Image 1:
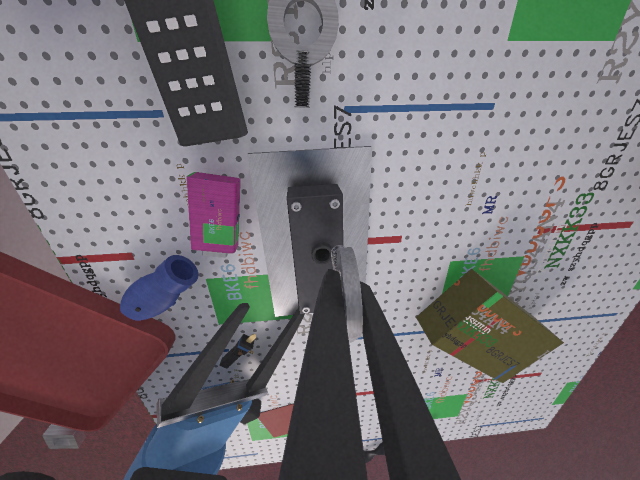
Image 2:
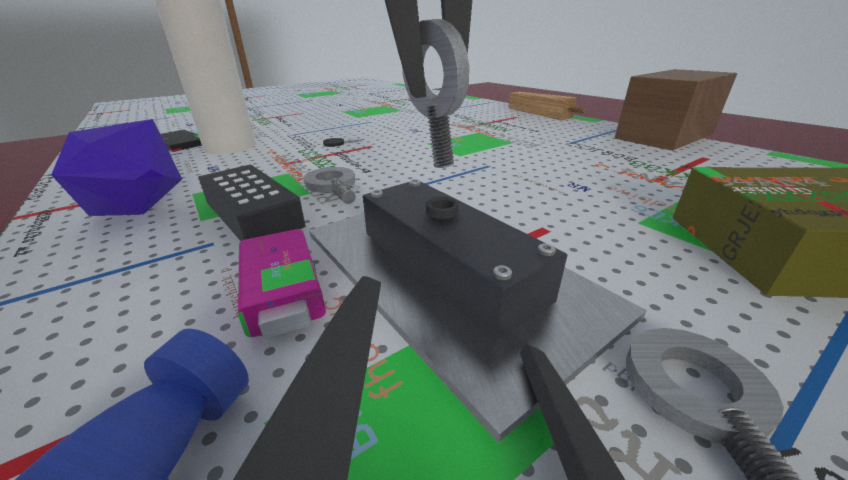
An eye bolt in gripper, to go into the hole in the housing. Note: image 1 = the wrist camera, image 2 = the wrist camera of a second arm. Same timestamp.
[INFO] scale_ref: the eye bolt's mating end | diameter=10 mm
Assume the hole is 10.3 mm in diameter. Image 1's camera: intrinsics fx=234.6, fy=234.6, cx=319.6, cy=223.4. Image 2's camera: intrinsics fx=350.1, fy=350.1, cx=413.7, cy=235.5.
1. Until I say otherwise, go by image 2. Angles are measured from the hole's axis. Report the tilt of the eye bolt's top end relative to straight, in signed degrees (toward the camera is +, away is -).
-3.8°
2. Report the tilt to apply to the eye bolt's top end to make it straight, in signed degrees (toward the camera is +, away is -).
+3.8°
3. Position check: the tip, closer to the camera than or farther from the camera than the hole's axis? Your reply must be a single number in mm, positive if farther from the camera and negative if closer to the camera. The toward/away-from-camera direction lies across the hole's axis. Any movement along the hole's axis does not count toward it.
13
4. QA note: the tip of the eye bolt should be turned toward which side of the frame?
Left
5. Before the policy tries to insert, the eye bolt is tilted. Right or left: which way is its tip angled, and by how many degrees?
Right, 7.8 degrees
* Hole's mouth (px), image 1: (322, 255)
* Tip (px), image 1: (338, 252)
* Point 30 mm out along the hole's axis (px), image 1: (328, 285)
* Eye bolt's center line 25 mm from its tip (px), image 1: (343, 273)
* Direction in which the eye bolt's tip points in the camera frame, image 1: [-0.02, -0.30, 0.95]
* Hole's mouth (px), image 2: (442, 202)
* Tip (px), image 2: (444, 165)
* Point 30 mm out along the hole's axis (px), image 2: (443, 136)
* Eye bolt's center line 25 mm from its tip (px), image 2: (437, 109)
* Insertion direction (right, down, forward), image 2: [0.02, 0.86, 0.51]
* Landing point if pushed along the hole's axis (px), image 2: (443, 191)
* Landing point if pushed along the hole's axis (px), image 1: (335, 241)
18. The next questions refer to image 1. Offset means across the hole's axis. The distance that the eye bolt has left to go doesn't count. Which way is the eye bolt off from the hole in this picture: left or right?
right
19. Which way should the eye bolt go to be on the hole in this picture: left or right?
left
